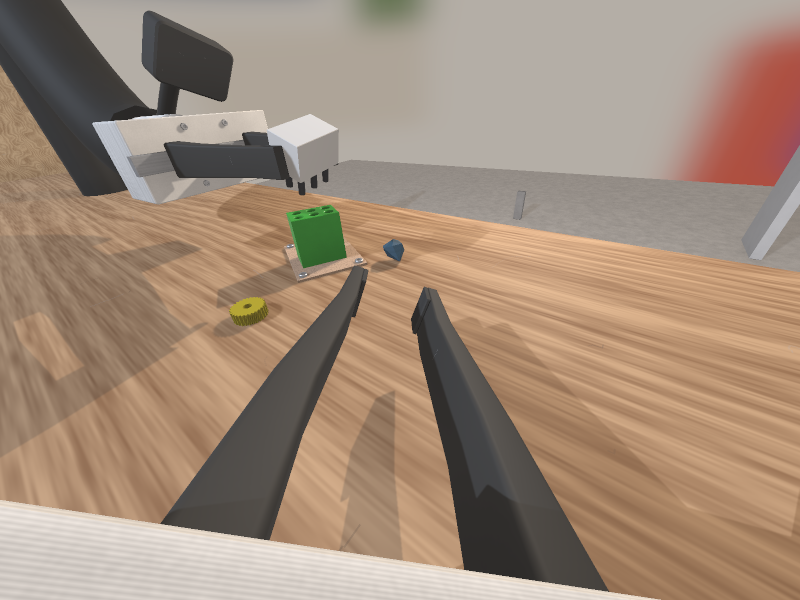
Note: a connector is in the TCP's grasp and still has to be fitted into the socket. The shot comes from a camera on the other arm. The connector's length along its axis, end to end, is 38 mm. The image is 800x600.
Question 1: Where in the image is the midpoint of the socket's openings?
(312, 212)
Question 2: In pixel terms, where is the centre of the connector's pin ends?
(308, 183)
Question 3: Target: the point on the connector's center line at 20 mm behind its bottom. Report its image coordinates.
(306, 156)
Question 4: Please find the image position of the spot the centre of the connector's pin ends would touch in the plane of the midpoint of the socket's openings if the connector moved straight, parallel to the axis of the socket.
(315, 216)
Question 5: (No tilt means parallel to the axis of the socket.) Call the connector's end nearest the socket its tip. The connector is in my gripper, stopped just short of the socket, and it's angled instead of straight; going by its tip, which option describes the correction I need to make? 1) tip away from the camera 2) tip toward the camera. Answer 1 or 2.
2
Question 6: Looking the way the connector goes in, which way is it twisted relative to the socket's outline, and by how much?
Counterclockwise, 32°
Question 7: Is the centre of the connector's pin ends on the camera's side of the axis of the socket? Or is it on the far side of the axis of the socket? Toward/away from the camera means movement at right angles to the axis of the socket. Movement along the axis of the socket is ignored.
camera's side
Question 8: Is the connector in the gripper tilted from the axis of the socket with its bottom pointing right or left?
left
